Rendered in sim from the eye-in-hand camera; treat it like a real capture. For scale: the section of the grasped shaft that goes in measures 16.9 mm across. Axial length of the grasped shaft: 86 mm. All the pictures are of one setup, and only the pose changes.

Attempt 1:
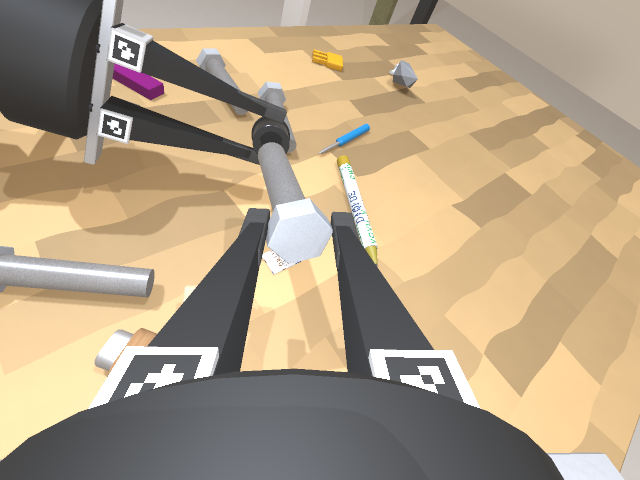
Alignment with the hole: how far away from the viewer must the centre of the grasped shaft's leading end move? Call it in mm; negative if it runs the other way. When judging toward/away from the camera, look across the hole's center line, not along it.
3
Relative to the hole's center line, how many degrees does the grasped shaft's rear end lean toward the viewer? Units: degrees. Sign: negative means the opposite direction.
-5
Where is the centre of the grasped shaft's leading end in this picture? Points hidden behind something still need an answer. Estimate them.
(271, 155)
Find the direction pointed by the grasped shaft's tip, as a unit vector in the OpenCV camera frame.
[-0.27, -0.59, 0.76]

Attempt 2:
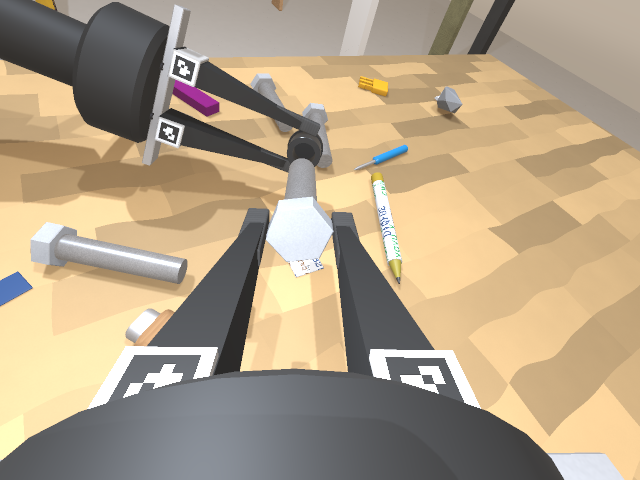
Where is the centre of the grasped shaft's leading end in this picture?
(302, 171)
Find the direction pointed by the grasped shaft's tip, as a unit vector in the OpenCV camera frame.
[-0.05, -0.47, 0.88]

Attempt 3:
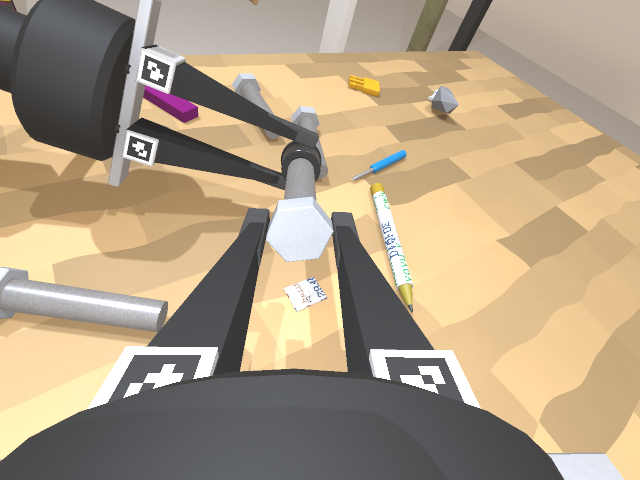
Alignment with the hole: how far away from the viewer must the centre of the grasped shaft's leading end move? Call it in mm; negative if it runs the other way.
0
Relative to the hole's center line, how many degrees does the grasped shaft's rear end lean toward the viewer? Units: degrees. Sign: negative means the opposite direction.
0
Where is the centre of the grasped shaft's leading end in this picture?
(300, 171)
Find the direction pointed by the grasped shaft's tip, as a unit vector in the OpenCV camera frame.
[-0.06, -0.47, 0.88]

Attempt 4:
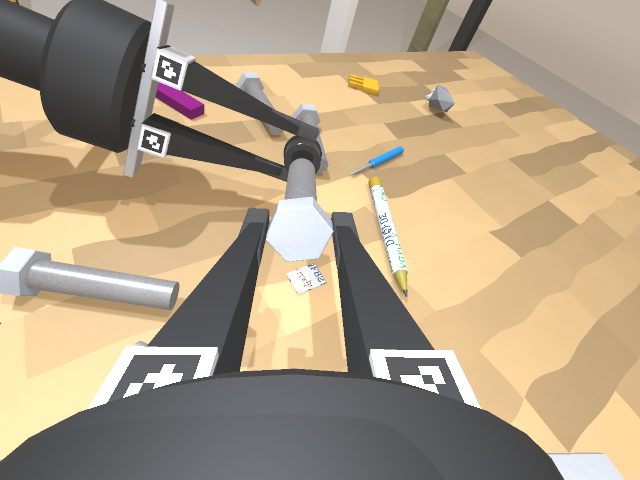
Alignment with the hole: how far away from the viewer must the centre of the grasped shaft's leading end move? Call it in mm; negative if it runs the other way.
0
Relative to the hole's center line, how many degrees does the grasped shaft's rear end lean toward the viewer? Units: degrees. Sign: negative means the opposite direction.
0
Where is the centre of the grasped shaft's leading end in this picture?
(302, 171)
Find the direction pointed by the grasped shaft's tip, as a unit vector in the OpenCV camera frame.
[-0.05, -0.47, 0.88]

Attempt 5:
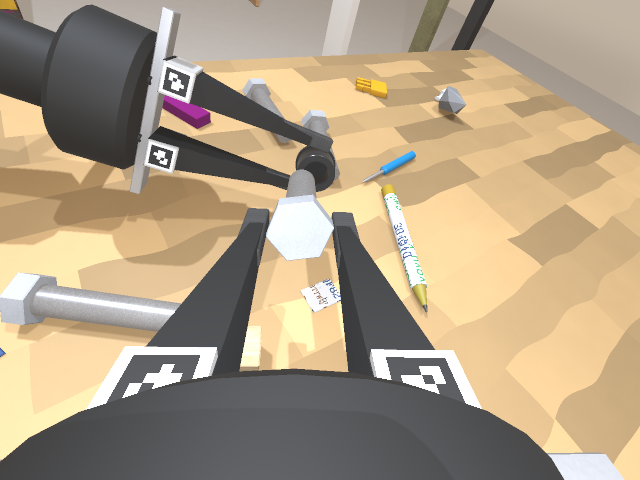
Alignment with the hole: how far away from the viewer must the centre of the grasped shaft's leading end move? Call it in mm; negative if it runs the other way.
-3
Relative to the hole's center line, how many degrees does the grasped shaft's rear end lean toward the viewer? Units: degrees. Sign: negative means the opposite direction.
6
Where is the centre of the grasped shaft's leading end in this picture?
(301, 182)
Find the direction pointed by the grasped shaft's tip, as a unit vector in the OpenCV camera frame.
[-0.06, -0.38, 0.92]

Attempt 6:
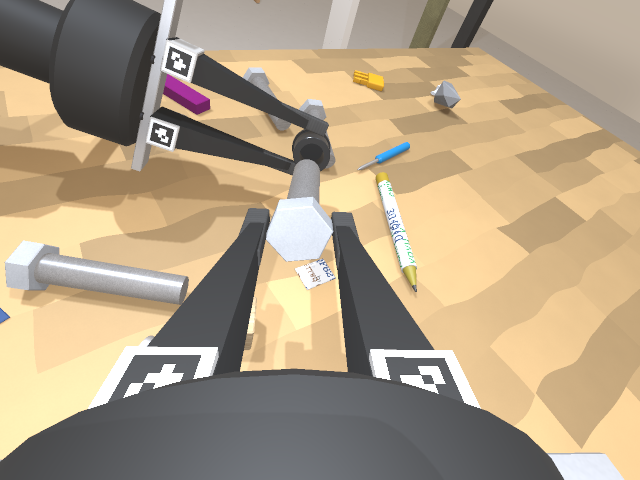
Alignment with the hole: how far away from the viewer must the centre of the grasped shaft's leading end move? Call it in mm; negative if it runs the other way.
-5
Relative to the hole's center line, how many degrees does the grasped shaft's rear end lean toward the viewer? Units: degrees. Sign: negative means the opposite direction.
1
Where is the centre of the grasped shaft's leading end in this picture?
(306, 172)
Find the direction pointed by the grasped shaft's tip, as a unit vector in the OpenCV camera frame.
[-0.01, -0.46, 0.89]

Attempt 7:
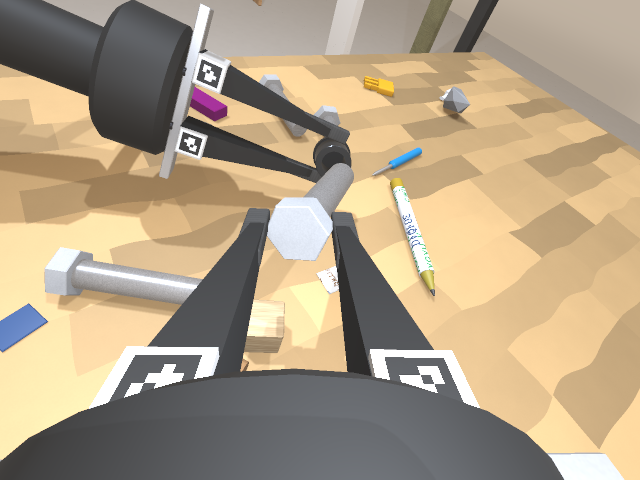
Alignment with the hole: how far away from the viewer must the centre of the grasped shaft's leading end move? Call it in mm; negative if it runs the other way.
-1
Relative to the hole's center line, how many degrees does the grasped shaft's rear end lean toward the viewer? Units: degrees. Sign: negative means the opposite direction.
7
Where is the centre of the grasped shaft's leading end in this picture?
(341, 176)
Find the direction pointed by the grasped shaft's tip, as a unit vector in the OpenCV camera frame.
[0.26, -0.43, 0.87]

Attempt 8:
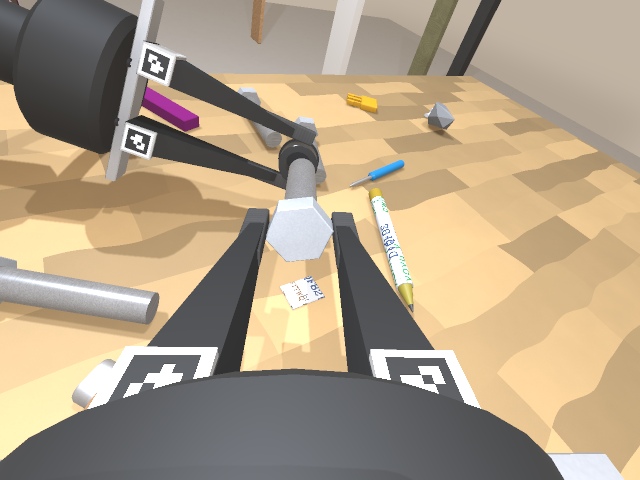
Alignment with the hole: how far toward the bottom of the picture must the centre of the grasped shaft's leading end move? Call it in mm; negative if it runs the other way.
-3
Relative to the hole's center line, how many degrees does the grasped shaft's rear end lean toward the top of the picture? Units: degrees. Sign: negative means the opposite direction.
-5
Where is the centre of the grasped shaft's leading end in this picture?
(302, 171)
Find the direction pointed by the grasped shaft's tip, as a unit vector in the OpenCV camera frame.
[-0.05, -0.47, 0.88]
